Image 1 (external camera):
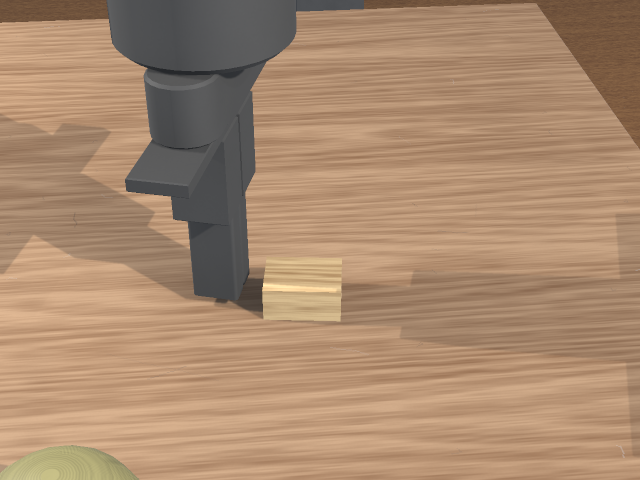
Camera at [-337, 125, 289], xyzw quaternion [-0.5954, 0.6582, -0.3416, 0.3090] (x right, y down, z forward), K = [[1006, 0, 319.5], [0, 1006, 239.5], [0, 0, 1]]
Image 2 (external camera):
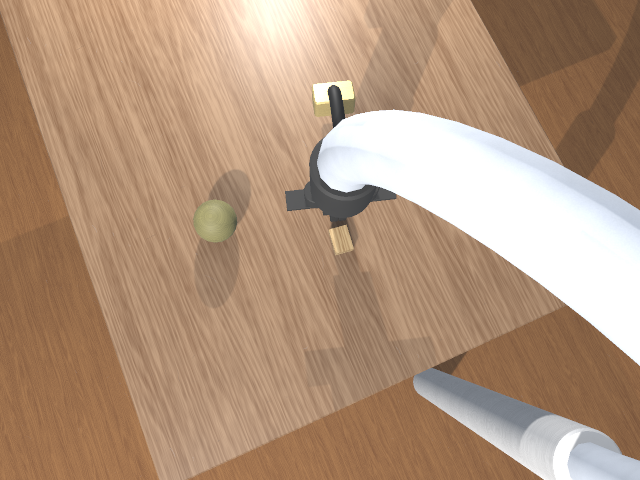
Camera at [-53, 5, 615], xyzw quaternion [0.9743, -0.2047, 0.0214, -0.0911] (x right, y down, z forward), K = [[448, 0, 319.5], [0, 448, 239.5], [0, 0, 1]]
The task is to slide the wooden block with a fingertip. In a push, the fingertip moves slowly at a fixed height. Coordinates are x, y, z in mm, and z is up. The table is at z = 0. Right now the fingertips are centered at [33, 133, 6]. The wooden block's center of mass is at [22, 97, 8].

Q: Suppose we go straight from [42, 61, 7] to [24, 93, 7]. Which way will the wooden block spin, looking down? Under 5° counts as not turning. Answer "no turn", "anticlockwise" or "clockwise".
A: no turn
